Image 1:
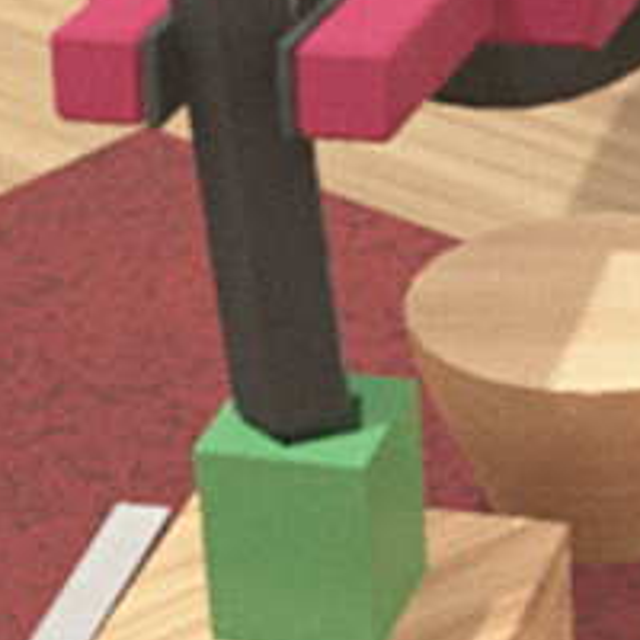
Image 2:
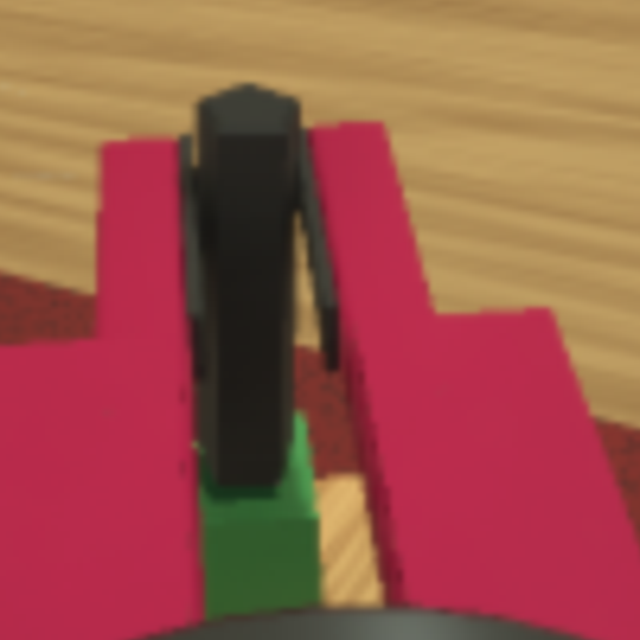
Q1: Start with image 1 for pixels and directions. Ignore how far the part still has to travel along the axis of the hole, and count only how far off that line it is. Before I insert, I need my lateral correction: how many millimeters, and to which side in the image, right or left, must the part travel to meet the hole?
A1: 0.8 mm, right

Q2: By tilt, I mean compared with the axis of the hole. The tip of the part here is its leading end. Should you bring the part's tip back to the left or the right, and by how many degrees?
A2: The left, 4°

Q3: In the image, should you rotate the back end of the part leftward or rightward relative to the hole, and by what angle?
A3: Rightward, 4°

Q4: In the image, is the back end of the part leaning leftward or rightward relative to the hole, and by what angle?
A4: Leftward, 4°
